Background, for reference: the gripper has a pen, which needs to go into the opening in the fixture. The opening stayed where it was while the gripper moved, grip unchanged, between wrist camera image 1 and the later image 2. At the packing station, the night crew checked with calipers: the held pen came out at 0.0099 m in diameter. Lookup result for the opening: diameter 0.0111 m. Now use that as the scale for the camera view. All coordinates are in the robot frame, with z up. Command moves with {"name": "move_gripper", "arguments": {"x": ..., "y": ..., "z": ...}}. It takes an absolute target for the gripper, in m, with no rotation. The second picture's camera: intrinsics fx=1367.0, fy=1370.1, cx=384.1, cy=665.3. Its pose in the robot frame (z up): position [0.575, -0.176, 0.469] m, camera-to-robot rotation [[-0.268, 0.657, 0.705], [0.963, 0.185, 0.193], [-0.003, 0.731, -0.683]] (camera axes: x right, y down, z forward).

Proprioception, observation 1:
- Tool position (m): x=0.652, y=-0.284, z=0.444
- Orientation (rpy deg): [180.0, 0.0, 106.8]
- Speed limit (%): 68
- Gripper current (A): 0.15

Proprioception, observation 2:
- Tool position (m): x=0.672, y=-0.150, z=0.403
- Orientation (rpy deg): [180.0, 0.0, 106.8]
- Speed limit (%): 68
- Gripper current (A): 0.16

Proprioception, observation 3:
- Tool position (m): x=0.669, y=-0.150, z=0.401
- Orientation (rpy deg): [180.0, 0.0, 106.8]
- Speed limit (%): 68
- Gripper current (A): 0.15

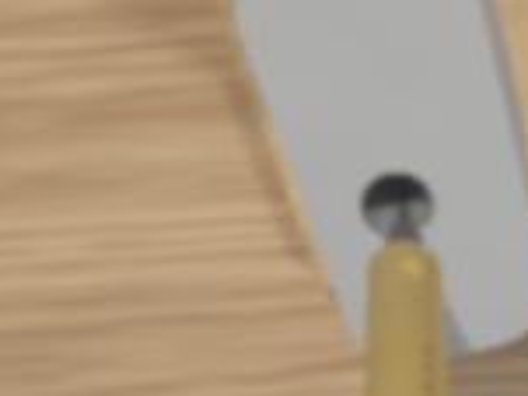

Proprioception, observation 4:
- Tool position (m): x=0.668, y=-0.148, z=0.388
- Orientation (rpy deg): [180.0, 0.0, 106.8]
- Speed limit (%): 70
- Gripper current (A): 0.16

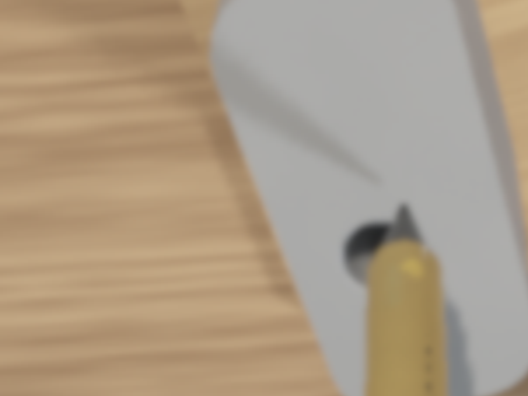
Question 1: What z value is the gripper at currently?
0.388
